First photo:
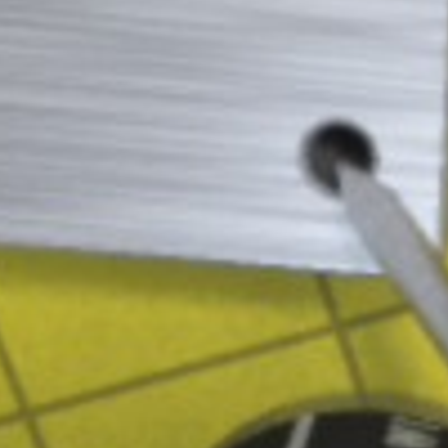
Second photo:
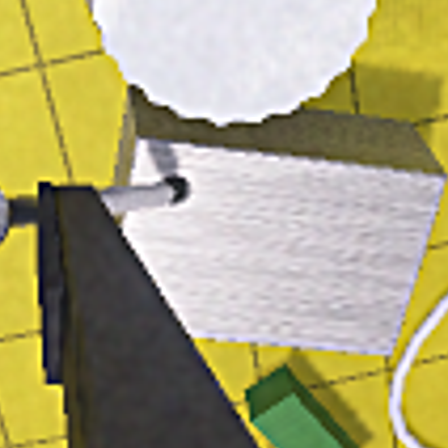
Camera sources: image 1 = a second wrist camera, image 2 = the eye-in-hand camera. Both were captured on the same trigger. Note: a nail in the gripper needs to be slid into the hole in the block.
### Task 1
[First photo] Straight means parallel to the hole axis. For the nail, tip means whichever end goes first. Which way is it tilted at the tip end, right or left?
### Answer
left

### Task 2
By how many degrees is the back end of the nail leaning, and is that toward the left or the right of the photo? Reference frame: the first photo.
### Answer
26°, toward the right.

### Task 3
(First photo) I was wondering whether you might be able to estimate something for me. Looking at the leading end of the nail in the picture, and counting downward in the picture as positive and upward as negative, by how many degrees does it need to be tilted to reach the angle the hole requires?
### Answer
+21°

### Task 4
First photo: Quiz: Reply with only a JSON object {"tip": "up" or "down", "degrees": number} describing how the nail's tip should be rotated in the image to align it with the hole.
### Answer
{"tip": "down", "degrees": 21}
